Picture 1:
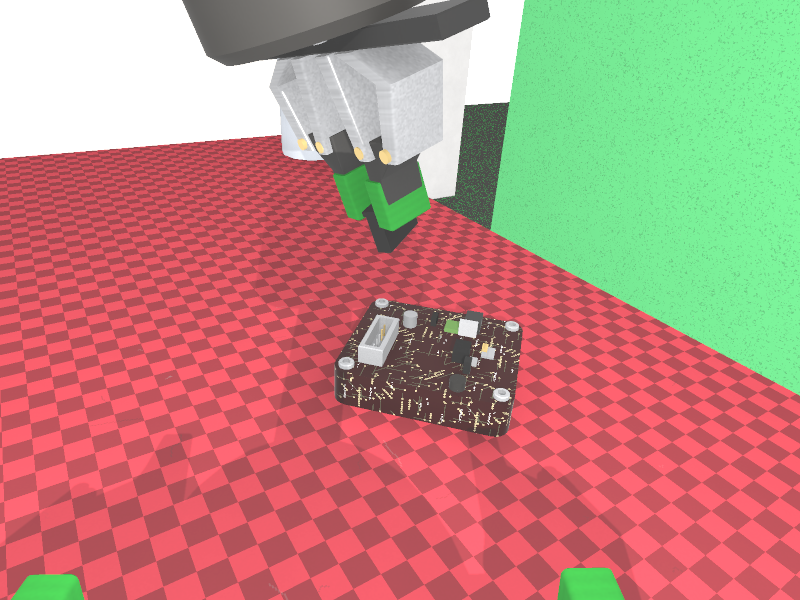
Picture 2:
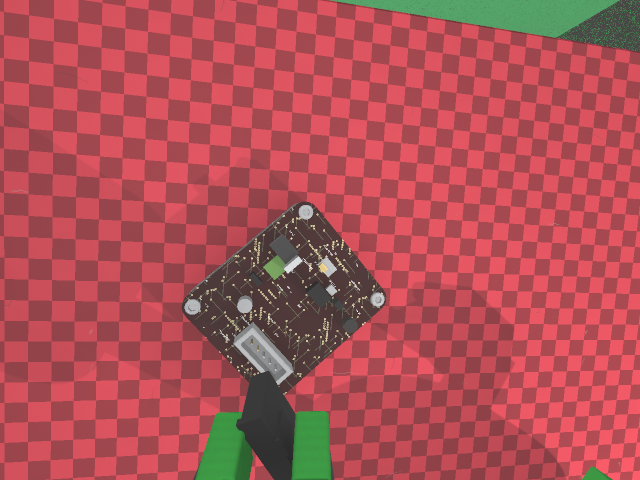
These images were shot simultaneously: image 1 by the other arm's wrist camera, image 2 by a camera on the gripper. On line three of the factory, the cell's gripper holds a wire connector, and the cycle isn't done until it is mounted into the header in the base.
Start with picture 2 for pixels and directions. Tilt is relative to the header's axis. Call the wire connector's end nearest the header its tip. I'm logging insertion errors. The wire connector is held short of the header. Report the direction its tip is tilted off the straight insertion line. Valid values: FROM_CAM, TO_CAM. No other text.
TO_CAM
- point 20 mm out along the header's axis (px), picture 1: (381,292)
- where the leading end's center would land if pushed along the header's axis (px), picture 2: (271,347)
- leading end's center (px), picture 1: (398,237)
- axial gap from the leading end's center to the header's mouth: 45.9 mm

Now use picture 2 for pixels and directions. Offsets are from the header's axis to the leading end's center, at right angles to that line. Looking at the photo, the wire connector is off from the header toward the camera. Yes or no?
Yes

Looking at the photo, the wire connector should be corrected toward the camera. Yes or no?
No
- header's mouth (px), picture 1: (379,331)

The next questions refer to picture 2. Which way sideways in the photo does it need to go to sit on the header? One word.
left

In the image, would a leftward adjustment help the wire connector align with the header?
Yes
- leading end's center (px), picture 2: (276,399)
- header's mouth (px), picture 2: (263,358)
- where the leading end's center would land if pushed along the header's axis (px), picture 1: (393,331)
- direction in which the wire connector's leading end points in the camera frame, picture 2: [-0.01, -0.37, 0.93]
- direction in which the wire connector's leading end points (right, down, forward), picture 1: [0.28, 0.81, 0.52]

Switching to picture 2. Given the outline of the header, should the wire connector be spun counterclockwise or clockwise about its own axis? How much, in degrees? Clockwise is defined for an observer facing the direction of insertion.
15° counterclockwise

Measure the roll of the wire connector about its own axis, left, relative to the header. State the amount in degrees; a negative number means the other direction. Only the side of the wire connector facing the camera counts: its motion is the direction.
-15
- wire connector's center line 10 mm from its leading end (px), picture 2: (272,426)
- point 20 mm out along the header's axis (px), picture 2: (264,378)

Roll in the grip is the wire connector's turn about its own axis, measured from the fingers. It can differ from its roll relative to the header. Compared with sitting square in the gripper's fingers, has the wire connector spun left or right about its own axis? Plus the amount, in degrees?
23° left
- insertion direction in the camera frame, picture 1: [-0.05, 0.87, 0.49]

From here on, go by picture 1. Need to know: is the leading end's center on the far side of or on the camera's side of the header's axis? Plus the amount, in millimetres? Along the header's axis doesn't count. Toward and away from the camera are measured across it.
0.3 mm to the far side

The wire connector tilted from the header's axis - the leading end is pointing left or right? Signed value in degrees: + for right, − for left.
+19

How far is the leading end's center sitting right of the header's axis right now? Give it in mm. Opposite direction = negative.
+6.1
